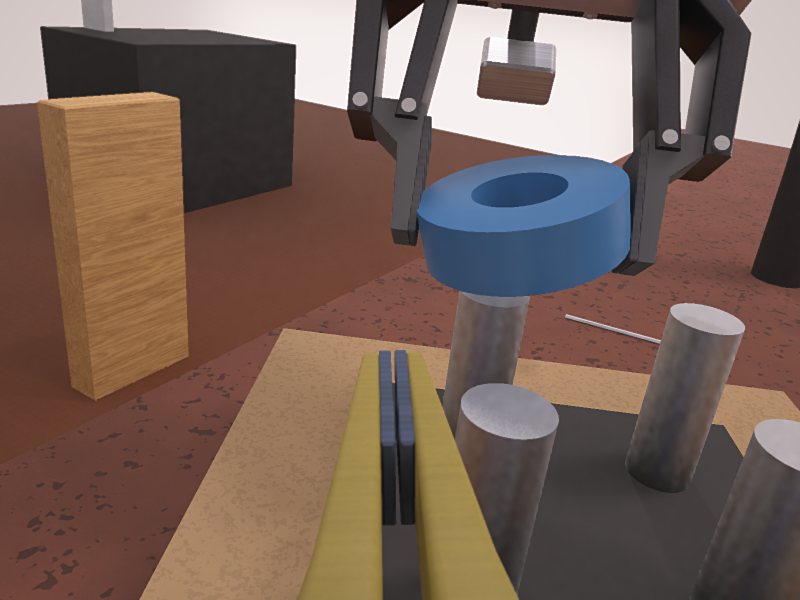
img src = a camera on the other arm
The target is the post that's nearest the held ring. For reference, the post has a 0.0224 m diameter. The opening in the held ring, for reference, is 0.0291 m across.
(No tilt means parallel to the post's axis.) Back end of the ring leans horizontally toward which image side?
Left
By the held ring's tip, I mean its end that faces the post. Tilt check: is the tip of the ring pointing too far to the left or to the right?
right
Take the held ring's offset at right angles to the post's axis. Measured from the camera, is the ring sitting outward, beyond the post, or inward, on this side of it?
Outward
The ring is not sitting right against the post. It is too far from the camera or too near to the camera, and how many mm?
Too far from the camera, by 3 mm.
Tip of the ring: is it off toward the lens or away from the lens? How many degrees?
Away from the lens, 7°
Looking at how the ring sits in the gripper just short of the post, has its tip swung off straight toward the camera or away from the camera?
Its tip has swung 7° away from the camera.
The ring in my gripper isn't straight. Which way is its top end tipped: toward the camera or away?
Toward the camera.
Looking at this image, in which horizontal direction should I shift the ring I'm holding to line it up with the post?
To the left.
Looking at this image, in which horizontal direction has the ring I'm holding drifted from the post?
To the right.
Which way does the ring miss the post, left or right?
right
